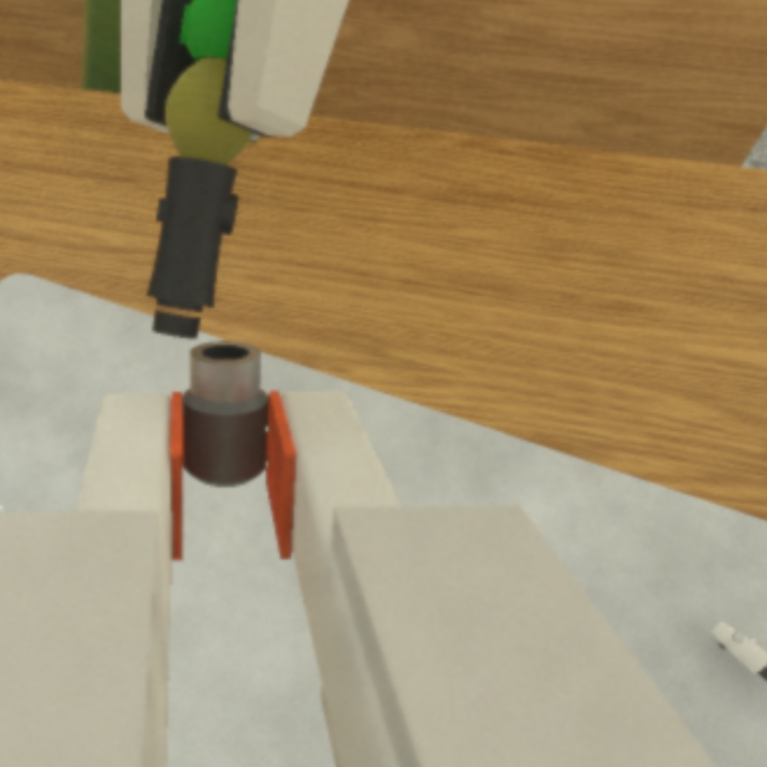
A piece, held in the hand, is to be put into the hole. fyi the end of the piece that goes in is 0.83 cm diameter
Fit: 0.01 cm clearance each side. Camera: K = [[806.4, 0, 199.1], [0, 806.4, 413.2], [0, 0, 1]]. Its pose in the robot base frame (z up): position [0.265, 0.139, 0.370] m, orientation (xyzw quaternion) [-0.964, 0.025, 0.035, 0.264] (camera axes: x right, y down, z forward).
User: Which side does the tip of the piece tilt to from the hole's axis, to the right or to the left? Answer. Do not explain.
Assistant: left

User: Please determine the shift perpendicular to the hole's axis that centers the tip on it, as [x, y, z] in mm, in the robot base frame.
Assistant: [9.1, -1.4, 0.2]

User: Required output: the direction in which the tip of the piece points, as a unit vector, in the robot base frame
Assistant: [-0.24, -0.75, -0.62]

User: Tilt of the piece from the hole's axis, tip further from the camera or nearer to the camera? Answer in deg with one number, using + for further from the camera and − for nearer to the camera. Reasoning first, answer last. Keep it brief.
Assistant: If it were straight, the piece would be seen about 72° from end-on
It's seen about 86° from end-on
Its rear end leans 86 - 72 = 14° further from the camera, so its tip points nearer to the camera
Answer: -14

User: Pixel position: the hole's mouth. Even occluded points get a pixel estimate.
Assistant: [225, 352]

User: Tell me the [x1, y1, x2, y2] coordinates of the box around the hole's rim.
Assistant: [201, 344, 249, 360]

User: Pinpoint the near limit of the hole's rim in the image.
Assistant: [226, 360]

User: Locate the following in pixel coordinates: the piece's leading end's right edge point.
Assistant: [196, 338]

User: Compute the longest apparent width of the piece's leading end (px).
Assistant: 44

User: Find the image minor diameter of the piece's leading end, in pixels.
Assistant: 3

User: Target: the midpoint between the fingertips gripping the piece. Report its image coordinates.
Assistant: [207, 127]

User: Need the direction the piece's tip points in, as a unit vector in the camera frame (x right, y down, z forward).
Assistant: [-0.17, 0.97, 0.16]

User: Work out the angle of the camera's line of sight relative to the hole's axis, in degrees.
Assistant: 70

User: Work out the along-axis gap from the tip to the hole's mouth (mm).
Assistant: 2.8

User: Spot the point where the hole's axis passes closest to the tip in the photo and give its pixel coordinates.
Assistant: [225, 337]

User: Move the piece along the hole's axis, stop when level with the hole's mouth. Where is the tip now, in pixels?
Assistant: [174, 349]

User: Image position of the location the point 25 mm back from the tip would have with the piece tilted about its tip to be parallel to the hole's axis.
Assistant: [172, 191]

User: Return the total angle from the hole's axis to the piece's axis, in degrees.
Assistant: 18
